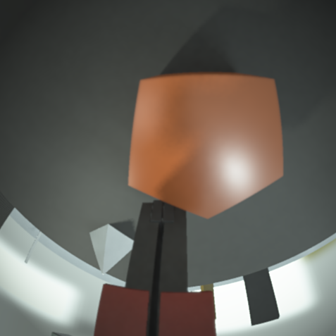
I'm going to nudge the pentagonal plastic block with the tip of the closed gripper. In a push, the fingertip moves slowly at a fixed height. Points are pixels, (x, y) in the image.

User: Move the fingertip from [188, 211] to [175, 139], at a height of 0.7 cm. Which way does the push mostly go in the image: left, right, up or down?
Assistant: up

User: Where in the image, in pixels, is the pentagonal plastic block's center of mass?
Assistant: [204, 135]

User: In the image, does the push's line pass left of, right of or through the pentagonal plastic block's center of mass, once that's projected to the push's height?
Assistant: Left of it

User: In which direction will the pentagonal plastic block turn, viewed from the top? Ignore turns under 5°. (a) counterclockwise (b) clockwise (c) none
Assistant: b
